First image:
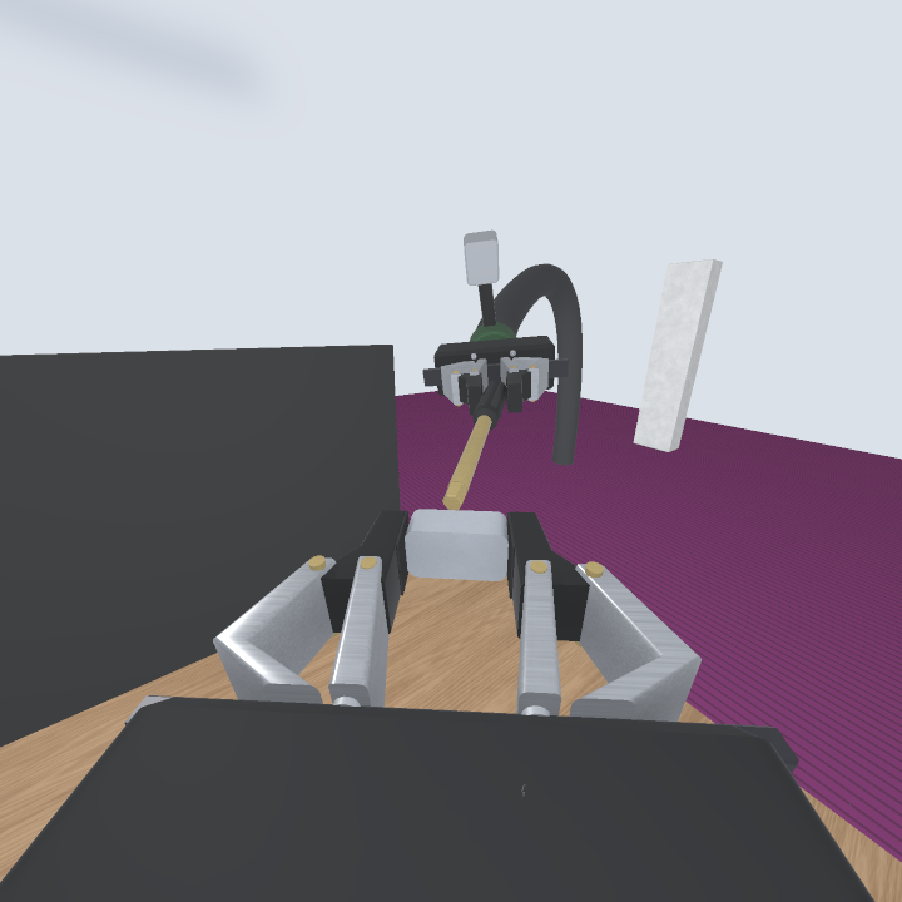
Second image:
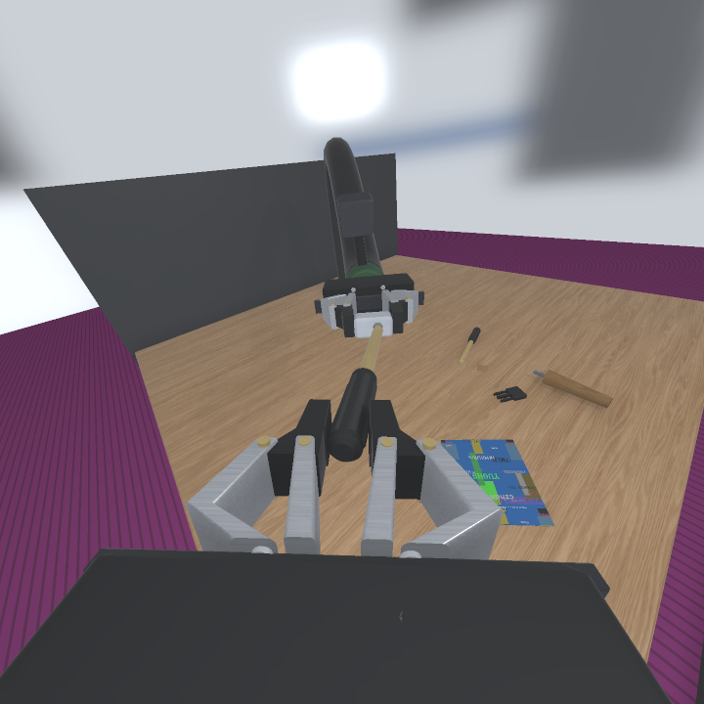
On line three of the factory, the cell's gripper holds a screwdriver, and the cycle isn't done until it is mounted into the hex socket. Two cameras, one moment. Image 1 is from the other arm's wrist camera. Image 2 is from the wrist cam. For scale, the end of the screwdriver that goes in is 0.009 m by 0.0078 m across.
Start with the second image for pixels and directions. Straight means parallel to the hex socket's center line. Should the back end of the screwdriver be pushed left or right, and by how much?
Right, 8°

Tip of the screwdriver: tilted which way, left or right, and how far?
8° to the right

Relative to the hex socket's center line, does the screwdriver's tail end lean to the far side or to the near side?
Near side

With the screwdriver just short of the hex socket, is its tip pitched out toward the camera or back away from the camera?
Back away from the camera

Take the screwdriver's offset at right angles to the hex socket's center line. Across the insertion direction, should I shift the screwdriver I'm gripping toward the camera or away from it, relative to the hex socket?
I should shift it away from the camera.

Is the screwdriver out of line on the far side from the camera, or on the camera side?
On the camera side, 2.4 mm.

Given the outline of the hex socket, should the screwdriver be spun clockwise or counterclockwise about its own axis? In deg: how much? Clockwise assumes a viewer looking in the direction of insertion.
Counterclockwise, 4°
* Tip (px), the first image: x=452, y=503
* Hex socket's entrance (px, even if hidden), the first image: x=448, y=525
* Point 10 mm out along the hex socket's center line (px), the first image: x=451, y=510
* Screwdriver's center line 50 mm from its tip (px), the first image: x=474, y=447
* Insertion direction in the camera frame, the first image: [-0.10, 0.41, -0.91]
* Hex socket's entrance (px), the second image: x=377, y=326
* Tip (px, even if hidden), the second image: x=378, y=329
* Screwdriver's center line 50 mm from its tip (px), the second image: x=371, y=353
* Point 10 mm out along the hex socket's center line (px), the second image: x=378, y=331
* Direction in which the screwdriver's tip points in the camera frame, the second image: [0.18, -0.41, 0.89]
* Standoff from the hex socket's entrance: 11.9 mm
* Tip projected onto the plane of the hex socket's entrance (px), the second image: x=377, y=324
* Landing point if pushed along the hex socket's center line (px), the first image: x=449, y=520
